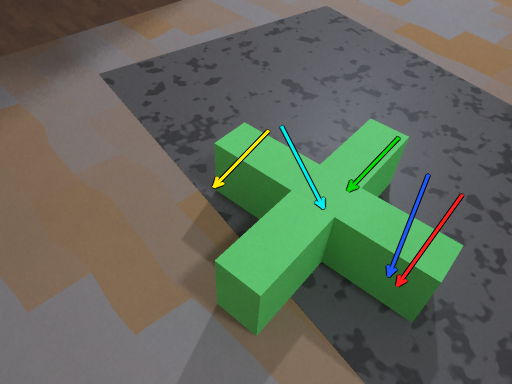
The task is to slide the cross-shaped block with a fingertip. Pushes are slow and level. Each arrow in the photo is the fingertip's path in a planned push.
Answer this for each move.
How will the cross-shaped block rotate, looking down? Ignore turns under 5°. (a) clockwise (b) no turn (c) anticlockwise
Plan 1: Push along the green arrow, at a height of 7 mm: b
